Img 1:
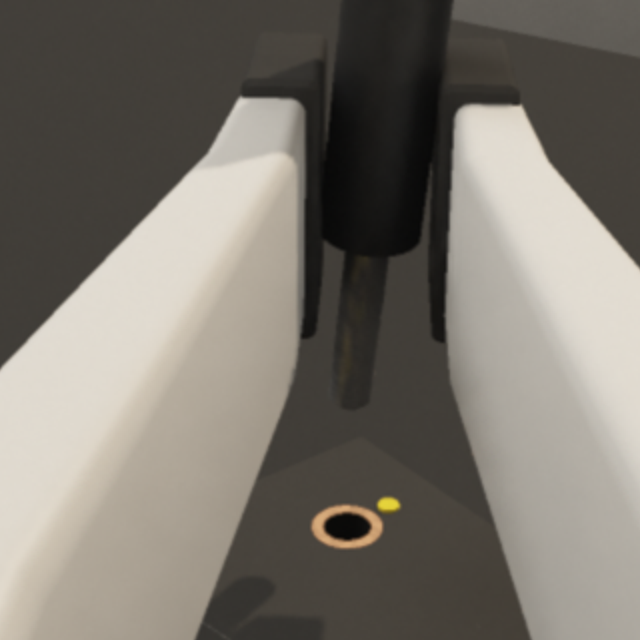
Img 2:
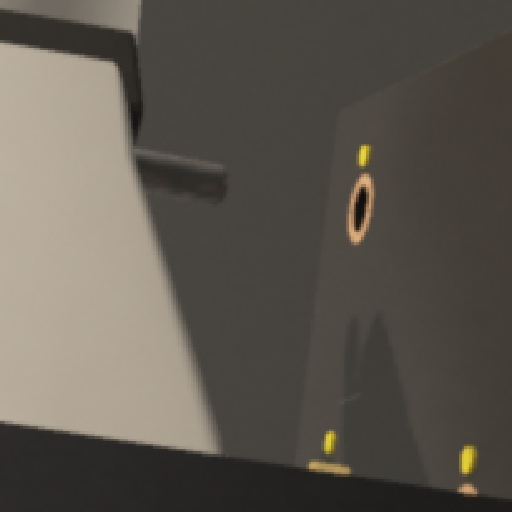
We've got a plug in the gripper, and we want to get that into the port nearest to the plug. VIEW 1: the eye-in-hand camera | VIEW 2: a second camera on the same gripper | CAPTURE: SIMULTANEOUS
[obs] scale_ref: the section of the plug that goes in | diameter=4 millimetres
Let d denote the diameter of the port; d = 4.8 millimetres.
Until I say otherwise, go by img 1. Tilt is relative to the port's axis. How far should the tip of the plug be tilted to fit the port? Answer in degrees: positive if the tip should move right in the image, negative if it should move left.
+5°
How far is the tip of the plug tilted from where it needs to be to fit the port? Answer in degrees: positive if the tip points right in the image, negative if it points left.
-5°
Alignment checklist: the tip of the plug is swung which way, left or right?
left
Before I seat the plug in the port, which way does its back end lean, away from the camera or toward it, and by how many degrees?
Toward the camera, by 5 degrees.
